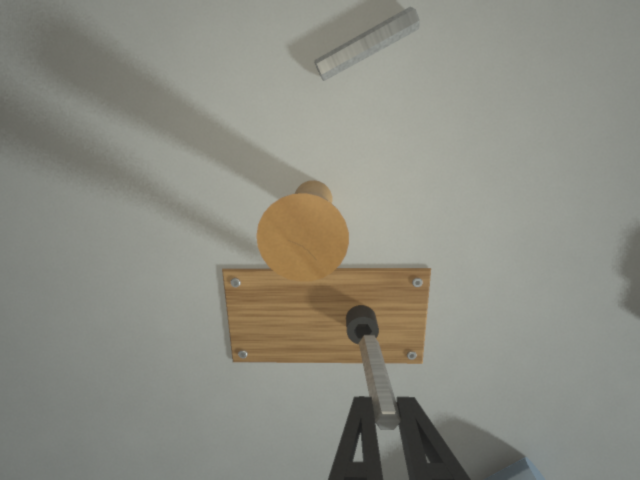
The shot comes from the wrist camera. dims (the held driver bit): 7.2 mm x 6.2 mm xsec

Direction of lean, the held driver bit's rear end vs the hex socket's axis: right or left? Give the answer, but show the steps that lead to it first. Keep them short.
Tip at (368, 342)
30 mm back along its center line: (384, 407)
If it were straight, that would be at (379, 407)
The difference has a component of 5.0 px right
At about 3.67 px/mm, that's 5.0 / 3.67 = 1.4 mm
Its rear end leans asin(1.4 / 30) = 3° that way, so its tip points left
Answer: Right
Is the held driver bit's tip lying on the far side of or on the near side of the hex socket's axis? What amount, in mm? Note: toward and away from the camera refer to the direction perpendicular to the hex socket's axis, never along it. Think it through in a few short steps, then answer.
Tip at (368, 342), hex socket at (362, 331)
Gap along the axis ≈ 12.9 mm
Pushed straight in, it lands at (365, 322)
Its miss has a component of 8.1 px to the near side
Scale that way ≈ 2.2 px/mm
Offset = 8.1 / 2.2 = 3.7 mm
Answer: Near side, 3.7 mm
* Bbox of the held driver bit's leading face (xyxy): [360, 335, 376, 348]
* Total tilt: 3 degrees
